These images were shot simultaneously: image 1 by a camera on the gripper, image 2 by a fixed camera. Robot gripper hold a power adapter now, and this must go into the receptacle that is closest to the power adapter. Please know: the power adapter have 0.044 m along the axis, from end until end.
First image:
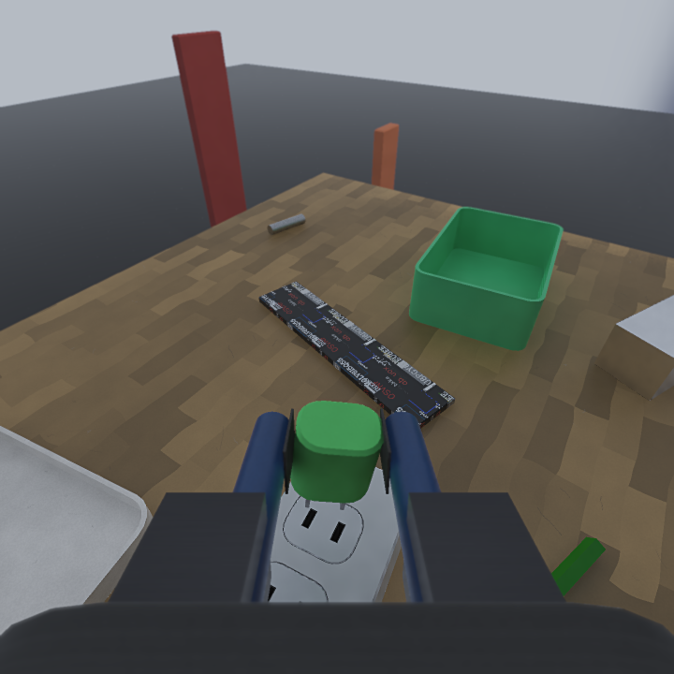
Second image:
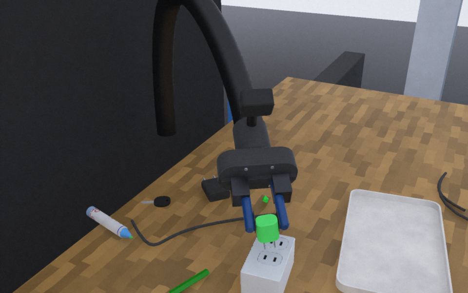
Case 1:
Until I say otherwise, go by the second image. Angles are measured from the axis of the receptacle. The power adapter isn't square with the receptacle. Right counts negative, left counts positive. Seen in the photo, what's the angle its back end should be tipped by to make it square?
-7°

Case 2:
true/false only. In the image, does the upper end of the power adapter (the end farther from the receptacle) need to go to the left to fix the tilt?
false

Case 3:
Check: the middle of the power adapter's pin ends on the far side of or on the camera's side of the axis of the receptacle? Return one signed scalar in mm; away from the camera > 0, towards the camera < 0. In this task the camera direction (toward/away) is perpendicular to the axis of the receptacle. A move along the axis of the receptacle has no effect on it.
0

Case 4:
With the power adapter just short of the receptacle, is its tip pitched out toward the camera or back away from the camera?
Back away from the camera

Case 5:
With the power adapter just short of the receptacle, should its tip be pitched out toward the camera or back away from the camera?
Out toward the camera

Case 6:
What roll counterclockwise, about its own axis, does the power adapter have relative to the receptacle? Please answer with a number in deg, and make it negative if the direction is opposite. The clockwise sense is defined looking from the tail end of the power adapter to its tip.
26
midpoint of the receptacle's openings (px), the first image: (323, 525)
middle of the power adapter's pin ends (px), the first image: (324, 501)
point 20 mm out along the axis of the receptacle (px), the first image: (322, 499)
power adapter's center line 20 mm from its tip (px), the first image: (331, 470)
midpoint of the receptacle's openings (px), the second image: (269, 258)
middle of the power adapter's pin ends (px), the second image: (269, 246)
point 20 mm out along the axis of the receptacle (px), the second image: (270, 246)
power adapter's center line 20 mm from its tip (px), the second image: (268, 234)
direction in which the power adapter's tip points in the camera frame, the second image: [0.14, 0.86, 0.50]
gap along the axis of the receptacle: 19 mm
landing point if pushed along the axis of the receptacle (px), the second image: (269, 258)
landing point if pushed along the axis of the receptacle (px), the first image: (325, 525)

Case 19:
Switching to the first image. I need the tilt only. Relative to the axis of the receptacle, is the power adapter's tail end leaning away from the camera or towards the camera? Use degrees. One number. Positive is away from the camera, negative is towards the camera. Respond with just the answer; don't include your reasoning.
1

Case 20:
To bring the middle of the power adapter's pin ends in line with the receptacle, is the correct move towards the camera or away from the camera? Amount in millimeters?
0 mm
